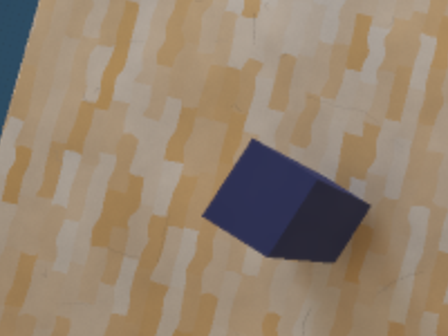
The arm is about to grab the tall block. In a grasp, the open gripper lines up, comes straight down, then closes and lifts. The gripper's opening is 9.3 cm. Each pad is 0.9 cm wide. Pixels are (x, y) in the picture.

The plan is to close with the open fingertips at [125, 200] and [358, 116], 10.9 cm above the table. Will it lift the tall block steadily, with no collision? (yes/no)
no
